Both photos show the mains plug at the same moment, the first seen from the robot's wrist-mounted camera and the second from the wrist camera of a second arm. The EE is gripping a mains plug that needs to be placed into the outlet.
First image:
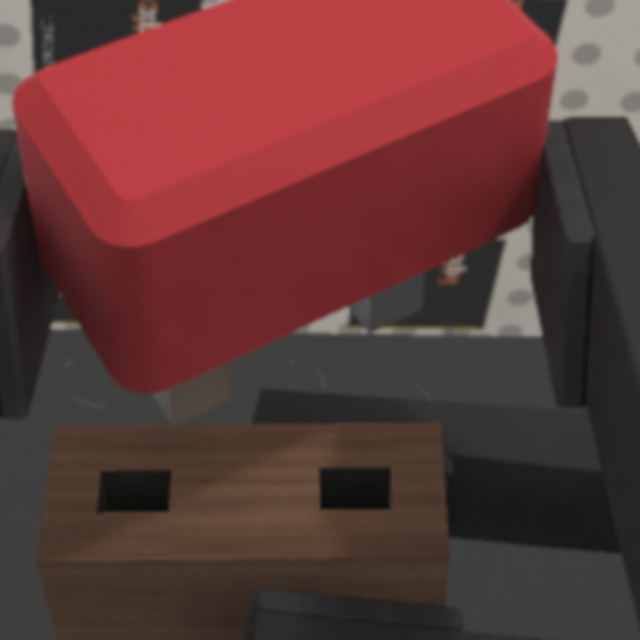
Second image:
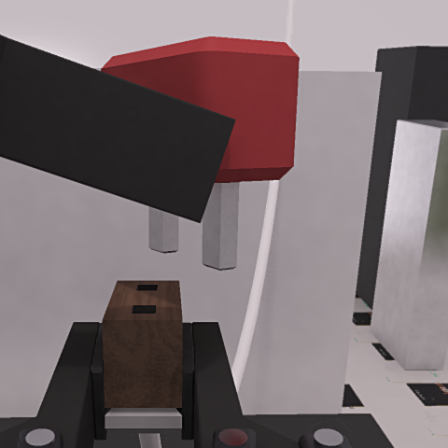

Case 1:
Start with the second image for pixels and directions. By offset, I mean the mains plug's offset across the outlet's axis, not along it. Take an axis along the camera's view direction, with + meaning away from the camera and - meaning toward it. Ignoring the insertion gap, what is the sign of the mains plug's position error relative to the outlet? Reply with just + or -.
-

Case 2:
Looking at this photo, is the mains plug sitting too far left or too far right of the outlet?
It's sitting too far right.
